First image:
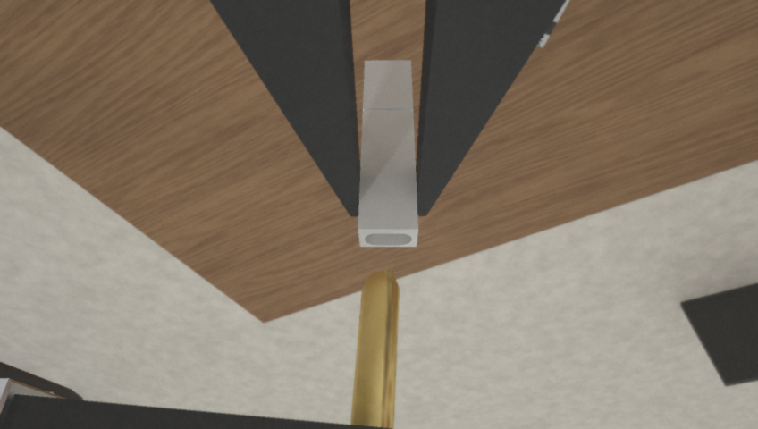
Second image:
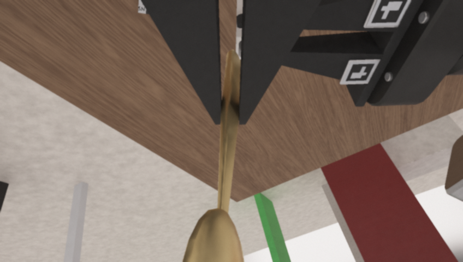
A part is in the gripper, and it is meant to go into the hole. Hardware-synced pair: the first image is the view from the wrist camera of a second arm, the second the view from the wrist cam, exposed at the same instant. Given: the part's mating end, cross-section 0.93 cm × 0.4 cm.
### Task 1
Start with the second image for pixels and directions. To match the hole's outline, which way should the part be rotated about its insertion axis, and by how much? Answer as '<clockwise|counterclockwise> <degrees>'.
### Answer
clockwise 32
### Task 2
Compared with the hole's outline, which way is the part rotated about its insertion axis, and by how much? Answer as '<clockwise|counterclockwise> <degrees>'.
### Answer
counterclockwise 32
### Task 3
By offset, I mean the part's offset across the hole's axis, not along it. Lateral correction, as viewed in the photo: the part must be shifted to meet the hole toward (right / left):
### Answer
Right
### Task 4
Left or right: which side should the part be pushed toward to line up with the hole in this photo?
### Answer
right
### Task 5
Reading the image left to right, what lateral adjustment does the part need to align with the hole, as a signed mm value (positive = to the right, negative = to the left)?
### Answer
+4.5 mm
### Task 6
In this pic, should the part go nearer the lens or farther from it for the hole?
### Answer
Farther
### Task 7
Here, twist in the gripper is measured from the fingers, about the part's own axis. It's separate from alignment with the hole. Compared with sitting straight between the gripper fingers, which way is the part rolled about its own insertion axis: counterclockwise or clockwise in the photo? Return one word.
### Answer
counterclockwise
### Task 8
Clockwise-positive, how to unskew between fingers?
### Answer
+32°
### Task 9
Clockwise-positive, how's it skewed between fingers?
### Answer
-32°
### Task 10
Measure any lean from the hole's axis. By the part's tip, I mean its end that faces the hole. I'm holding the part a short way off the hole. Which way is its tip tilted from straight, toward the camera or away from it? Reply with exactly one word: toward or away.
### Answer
away
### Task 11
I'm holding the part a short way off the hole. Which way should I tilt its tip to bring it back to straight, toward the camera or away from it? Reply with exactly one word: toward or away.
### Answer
toward
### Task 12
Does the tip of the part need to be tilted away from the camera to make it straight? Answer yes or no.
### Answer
no
